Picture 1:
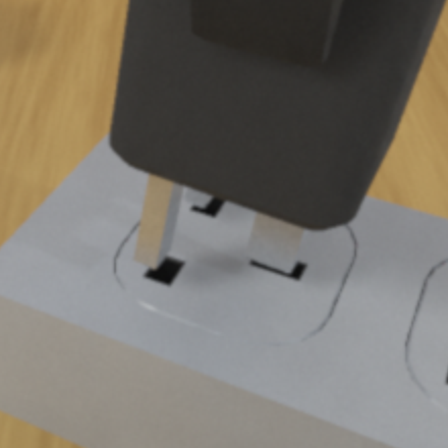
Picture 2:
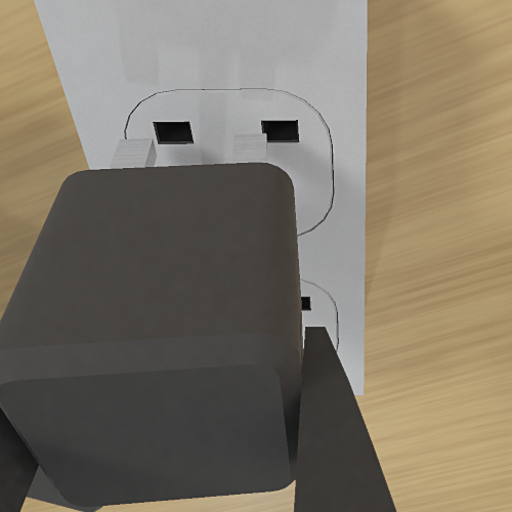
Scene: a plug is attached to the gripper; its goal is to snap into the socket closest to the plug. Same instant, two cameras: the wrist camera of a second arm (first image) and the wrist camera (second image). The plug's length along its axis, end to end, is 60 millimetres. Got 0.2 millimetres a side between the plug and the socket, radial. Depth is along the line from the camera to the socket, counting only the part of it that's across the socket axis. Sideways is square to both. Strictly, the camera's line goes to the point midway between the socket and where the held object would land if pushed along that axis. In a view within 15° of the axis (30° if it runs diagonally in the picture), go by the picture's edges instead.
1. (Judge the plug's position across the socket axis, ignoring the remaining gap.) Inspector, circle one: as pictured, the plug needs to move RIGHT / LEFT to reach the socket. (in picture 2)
Right

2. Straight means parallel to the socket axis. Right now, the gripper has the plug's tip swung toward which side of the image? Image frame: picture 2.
Left

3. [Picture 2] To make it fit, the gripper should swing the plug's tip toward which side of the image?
Right

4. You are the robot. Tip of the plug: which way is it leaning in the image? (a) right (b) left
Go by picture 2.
b
